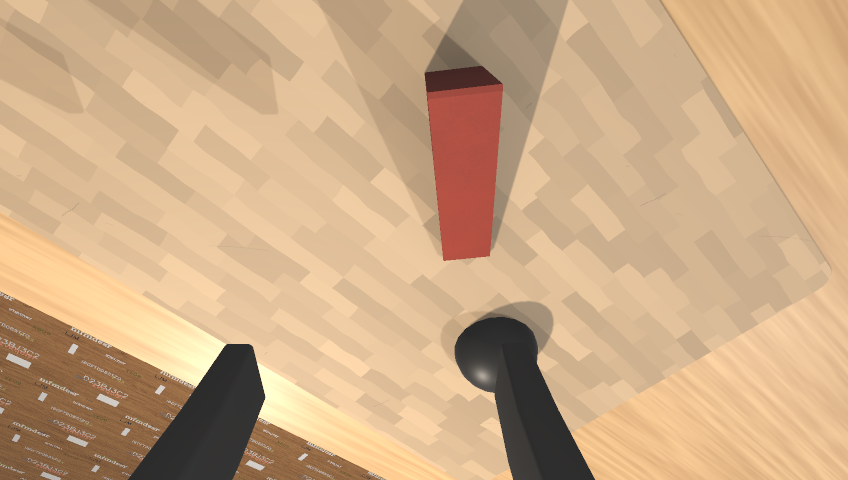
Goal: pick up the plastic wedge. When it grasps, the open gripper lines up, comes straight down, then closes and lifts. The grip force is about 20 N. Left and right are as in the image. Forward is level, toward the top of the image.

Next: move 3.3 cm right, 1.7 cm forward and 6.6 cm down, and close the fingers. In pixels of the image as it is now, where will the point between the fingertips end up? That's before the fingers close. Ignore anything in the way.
(473, 214)

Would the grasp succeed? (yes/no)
no
